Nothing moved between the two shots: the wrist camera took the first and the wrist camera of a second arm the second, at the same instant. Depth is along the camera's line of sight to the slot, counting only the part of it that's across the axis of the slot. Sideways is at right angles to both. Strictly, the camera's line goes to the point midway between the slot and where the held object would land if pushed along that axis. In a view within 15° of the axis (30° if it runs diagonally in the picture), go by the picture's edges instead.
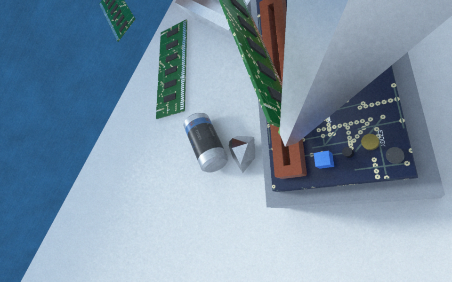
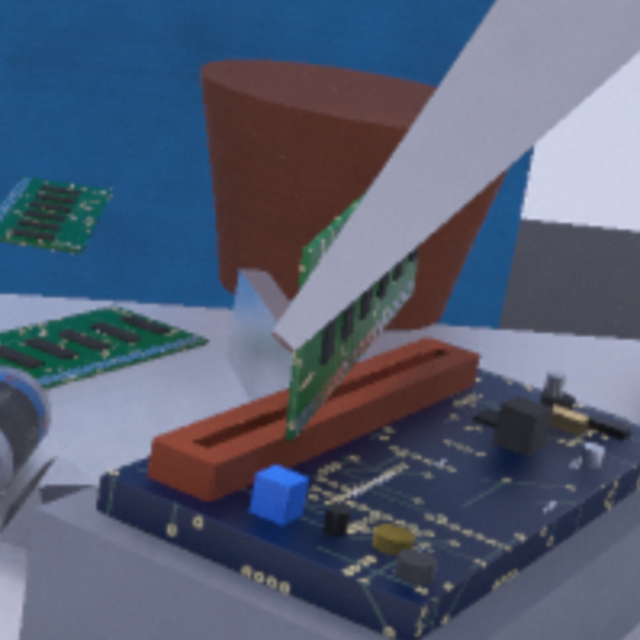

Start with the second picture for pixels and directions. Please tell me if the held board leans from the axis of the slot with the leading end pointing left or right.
Right
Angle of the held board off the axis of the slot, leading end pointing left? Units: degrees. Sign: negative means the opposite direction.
-4
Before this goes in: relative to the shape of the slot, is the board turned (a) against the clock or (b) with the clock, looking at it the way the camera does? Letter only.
a
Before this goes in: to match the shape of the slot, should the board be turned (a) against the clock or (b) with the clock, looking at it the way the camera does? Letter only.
b
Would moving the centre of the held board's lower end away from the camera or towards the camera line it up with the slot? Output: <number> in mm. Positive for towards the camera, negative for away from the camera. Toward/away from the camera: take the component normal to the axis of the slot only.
10
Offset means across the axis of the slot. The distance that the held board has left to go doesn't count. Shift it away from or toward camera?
Toward
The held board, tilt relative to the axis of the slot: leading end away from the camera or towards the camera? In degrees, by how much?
3° away
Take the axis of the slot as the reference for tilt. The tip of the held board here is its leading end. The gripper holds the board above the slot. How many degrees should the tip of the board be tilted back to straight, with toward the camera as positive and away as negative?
+3°
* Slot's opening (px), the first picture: (277, 77)
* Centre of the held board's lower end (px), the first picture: (269, 58)
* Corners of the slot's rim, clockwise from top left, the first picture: (267, 6), (273, 3), (290, 163), (283, 164)
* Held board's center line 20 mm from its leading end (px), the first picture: (250, 43)
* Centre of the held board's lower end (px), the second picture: (357, 357)
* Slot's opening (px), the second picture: (336, 391)
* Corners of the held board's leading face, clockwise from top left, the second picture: (404, 294), (411, 295), (297, 437), (288, 435)
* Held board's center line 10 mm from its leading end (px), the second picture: (362, 310)
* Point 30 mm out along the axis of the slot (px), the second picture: (363, 244)
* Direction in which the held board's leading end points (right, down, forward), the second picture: [-0.04, 0.93, 0.38]
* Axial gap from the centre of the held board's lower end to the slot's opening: 5 mm
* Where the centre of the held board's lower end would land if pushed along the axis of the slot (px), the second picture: (353, 379)
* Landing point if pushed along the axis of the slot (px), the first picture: (273, 62)
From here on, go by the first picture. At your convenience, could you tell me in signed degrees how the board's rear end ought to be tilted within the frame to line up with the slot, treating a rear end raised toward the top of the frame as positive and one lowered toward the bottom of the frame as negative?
+5°
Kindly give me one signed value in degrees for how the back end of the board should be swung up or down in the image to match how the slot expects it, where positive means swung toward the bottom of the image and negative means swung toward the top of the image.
-5°
